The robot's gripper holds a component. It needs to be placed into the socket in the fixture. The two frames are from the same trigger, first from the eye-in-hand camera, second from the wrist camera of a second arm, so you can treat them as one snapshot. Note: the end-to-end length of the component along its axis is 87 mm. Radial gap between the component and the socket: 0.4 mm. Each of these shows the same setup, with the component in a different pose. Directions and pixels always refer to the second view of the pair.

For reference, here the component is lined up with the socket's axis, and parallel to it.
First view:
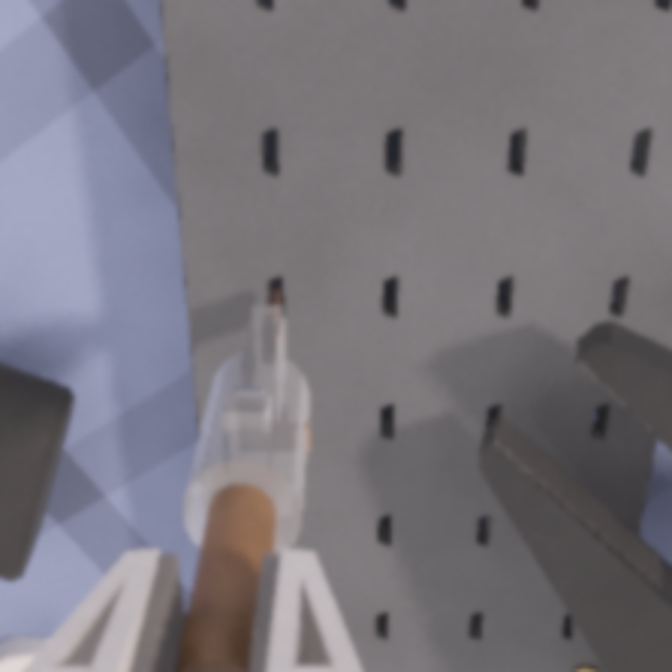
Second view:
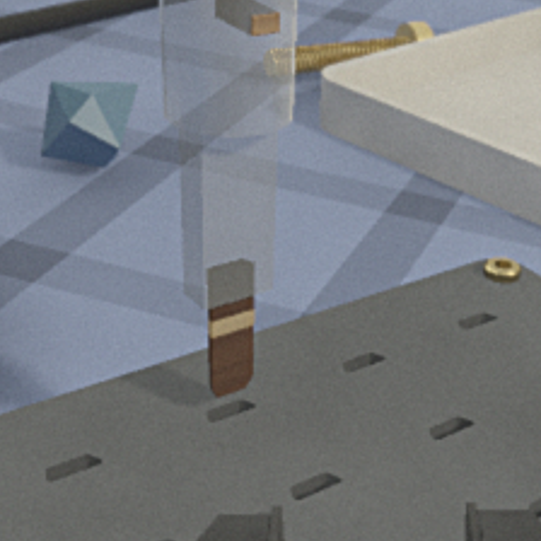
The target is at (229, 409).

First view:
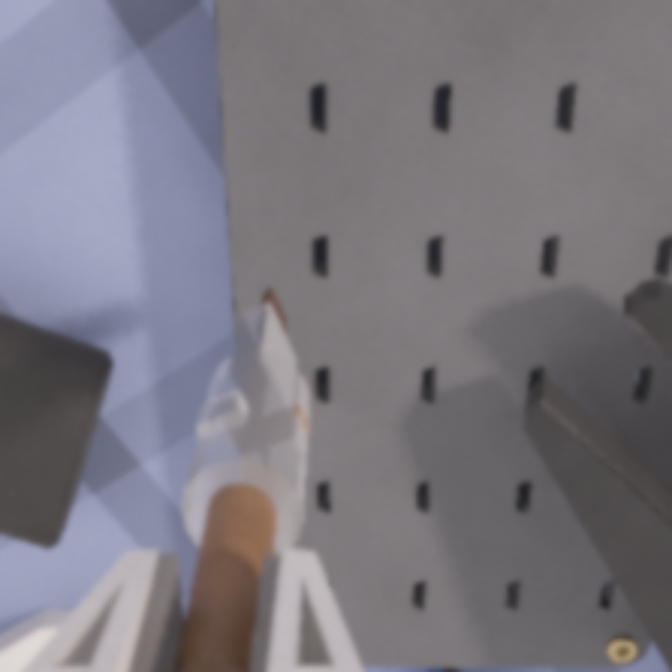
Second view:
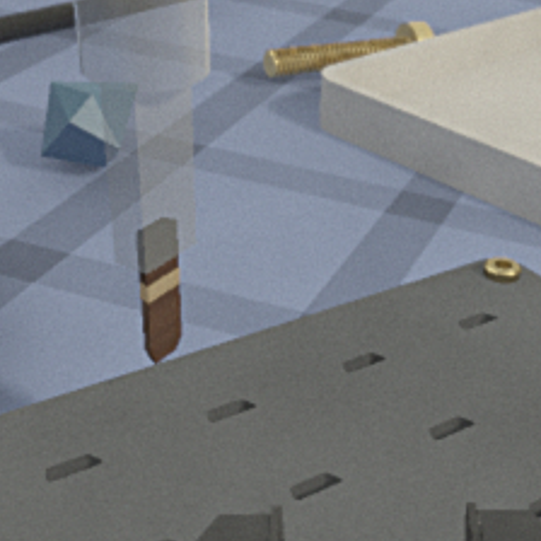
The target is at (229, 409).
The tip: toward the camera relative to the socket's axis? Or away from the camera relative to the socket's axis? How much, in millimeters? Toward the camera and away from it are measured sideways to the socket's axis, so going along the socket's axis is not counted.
away, 3.1 mm
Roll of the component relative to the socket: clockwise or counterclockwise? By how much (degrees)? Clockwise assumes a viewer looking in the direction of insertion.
counterclockwise, 22°
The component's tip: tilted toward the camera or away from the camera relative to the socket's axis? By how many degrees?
0°
